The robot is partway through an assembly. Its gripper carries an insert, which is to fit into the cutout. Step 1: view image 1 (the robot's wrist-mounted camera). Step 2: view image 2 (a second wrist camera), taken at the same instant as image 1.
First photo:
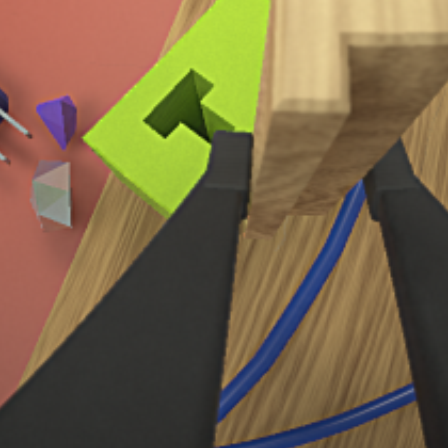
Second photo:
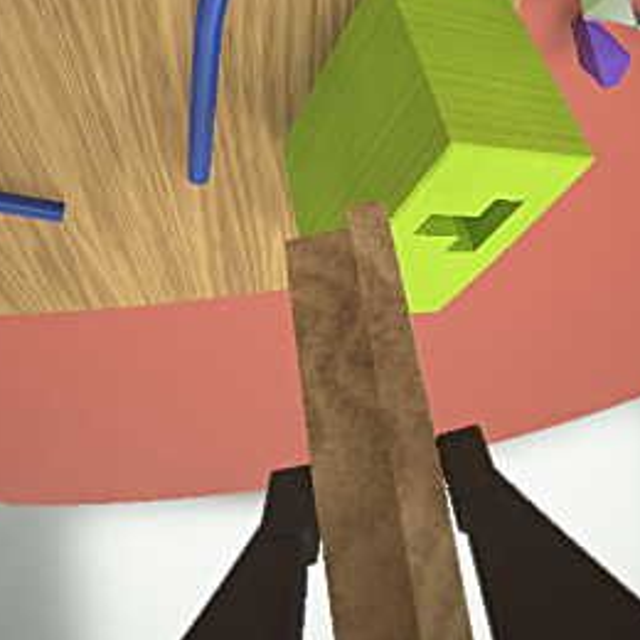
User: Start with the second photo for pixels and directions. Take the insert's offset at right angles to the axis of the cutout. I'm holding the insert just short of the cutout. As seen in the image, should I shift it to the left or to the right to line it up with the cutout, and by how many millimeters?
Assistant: To the right, 23.4 mm

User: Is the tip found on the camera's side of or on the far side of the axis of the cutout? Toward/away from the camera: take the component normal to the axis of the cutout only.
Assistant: camera's side

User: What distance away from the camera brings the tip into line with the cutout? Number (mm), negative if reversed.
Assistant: +25.6

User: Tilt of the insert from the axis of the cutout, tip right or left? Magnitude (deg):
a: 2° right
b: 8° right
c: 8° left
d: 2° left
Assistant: a

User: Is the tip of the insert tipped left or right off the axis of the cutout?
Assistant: right

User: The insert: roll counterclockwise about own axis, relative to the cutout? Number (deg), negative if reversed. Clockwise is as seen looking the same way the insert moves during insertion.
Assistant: +34

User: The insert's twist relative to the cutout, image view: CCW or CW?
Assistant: CCW
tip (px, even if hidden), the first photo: (285, 203)
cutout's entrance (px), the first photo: (196, 116)
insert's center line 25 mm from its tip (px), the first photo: (296, 184)
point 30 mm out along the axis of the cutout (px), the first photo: (184, 74)
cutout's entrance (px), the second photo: (461, 226)
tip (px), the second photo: (338, 235)
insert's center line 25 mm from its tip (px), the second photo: (360, 366)
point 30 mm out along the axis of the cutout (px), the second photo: (503, 354)
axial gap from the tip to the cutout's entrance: 7.9 mm
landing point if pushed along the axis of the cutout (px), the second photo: (330, 198)
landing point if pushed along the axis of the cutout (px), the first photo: (283, 209)

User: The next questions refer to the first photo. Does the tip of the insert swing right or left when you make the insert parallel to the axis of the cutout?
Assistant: right

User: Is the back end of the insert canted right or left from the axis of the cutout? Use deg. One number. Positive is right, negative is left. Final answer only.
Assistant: +2
